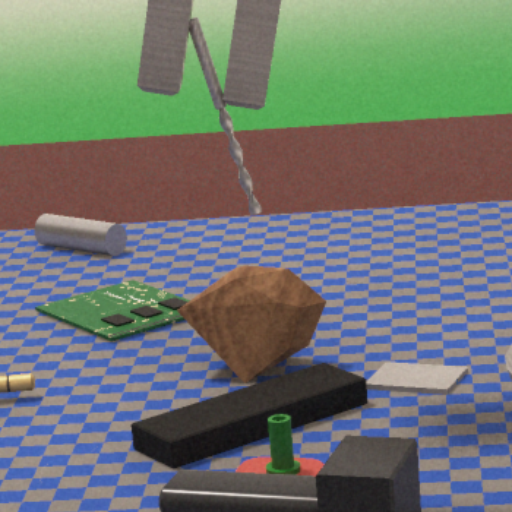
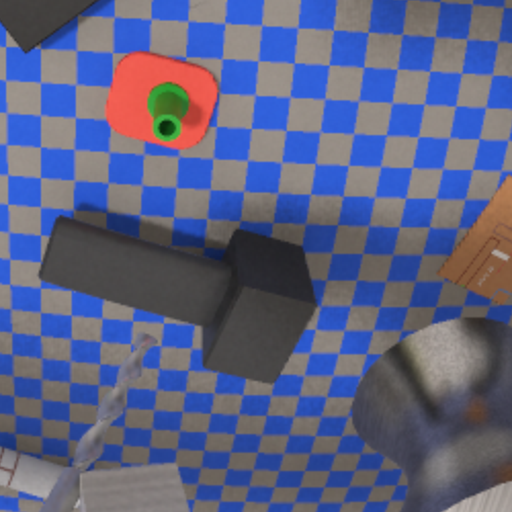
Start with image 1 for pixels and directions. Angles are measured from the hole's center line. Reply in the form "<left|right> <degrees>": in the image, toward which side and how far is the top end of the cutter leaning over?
left 13

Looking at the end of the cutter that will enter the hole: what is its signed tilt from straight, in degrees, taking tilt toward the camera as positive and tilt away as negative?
2°

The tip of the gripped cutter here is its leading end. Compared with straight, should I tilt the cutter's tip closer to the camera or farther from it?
Farther from the camera.

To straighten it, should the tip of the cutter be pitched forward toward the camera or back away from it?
The tip should be pitched back away from the camera.

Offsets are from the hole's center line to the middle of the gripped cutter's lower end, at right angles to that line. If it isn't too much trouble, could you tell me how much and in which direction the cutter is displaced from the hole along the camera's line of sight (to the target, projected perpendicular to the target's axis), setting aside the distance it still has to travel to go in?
9 mm toward the camera

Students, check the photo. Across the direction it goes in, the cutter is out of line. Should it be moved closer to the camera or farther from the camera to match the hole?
Farther

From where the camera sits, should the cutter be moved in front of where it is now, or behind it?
behind

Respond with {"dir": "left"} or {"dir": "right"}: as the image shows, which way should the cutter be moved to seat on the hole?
{"dir": "right"}

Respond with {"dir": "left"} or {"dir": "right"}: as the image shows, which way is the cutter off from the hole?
{"dir": "left"}
